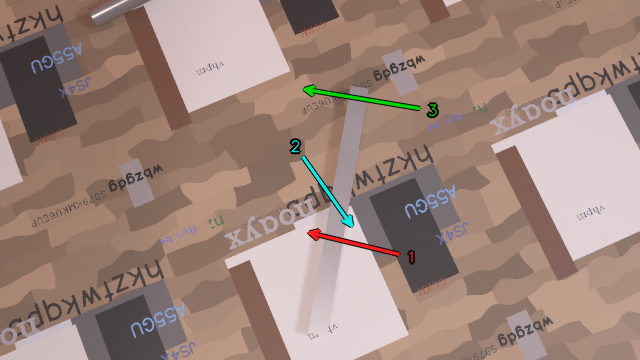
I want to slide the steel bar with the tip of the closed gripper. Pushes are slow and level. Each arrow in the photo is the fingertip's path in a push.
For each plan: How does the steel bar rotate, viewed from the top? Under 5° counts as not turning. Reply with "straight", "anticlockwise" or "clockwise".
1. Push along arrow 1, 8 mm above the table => clockwise
